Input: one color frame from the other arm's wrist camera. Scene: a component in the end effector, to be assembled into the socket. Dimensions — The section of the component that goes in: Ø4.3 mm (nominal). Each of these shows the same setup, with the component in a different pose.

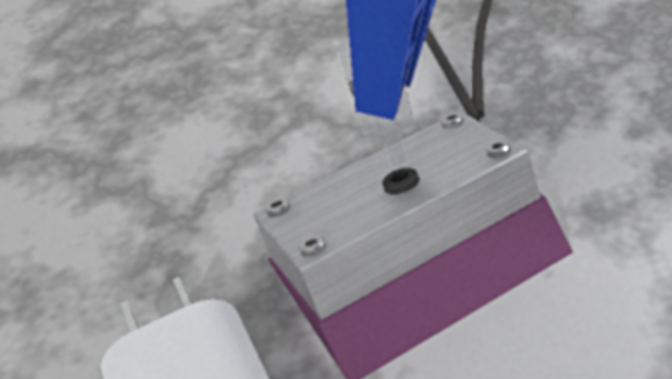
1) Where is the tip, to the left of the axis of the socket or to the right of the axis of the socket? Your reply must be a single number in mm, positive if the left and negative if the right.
-1.0
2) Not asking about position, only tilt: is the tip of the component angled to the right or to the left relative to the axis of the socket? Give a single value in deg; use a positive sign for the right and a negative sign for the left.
-3
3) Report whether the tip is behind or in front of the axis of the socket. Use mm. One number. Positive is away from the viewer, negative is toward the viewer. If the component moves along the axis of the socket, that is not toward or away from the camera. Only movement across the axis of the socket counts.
-0.4
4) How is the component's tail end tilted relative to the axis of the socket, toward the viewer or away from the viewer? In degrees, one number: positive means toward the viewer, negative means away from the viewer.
+3
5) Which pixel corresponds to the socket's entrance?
(399, 176)

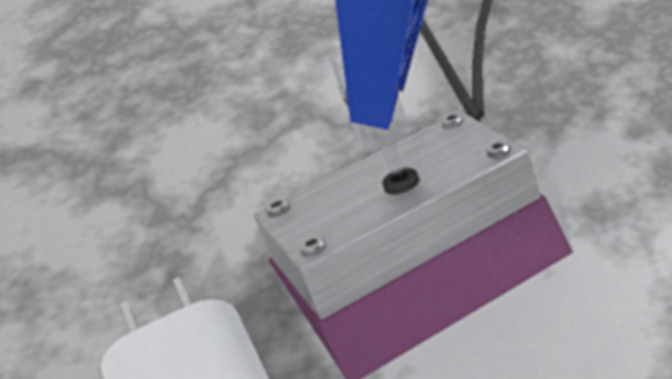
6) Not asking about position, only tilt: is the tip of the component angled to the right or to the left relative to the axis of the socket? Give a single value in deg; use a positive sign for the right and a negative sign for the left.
0
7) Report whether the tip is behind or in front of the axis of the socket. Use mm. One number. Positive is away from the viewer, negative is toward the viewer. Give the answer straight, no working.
-0.2
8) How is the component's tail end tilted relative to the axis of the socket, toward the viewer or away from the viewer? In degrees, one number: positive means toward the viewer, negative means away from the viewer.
0
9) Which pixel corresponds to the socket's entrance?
(399, 176)
